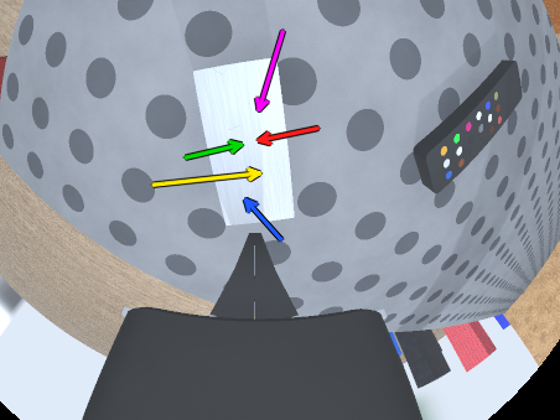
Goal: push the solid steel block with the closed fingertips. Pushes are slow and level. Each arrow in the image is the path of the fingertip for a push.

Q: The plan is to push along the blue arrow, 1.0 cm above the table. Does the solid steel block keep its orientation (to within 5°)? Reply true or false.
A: false
